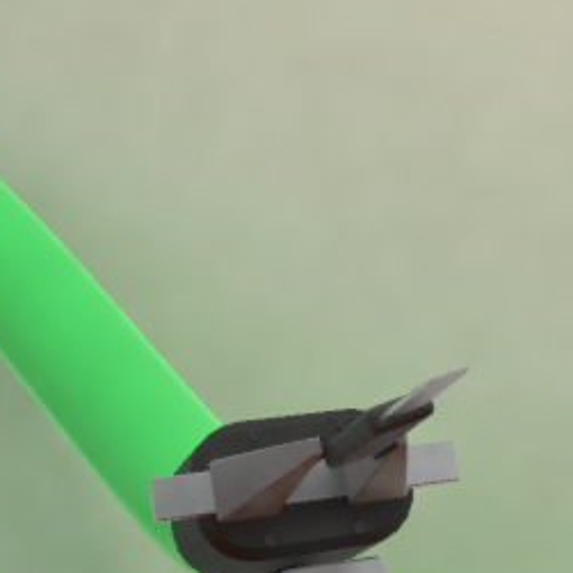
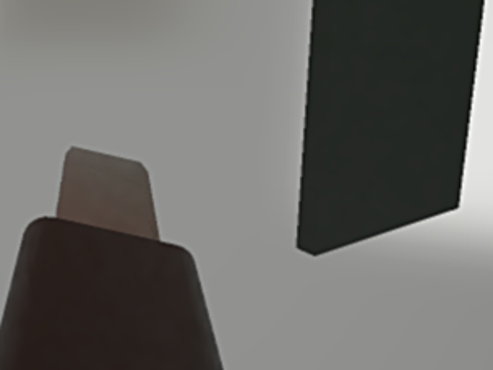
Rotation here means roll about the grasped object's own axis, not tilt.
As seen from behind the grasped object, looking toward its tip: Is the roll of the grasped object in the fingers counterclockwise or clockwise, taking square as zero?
clockwise
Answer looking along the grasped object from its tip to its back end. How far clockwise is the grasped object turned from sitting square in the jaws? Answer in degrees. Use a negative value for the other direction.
-13
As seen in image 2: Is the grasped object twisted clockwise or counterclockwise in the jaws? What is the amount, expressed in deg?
clockwise, 13 degrees
